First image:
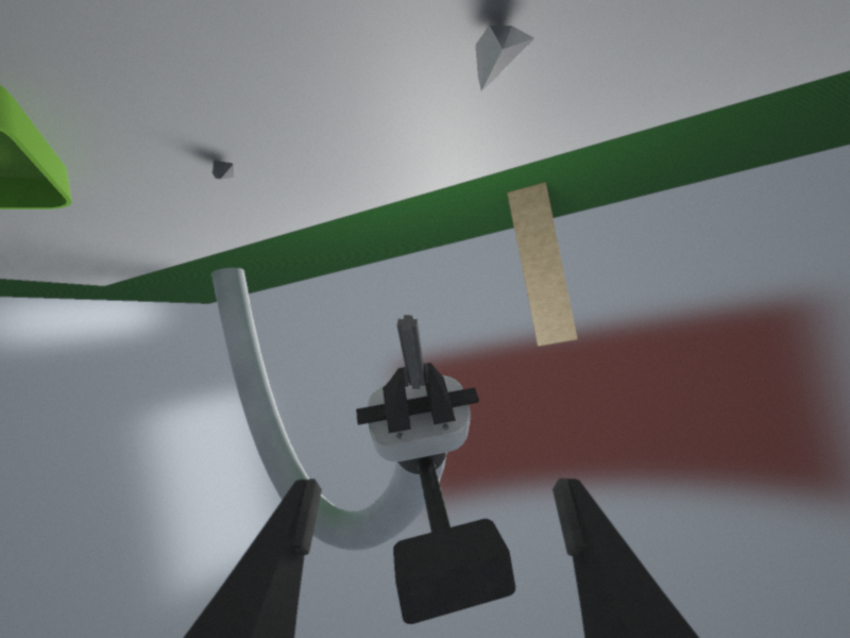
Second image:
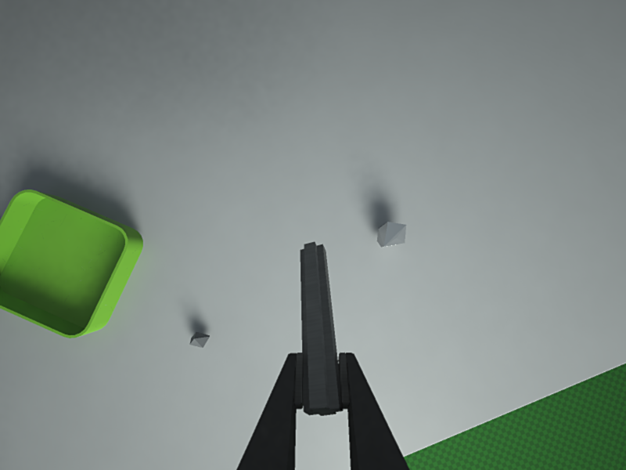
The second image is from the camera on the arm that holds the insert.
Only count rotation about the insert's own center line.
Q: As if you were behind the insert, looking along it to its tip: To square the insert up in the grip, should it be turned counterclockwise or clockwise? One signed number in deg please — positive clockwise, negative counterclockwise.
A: 16
